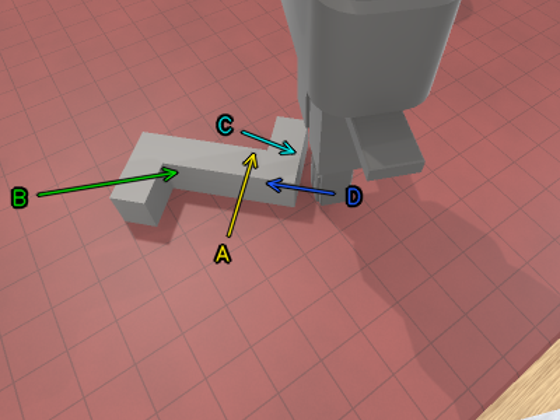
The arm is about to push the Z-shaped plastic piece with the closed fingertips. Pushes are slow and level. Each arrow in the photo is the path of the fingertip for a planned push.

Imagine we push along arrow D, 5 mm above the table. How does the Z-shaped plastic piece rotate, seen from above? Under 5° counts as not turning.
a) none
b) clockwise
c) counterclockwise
a
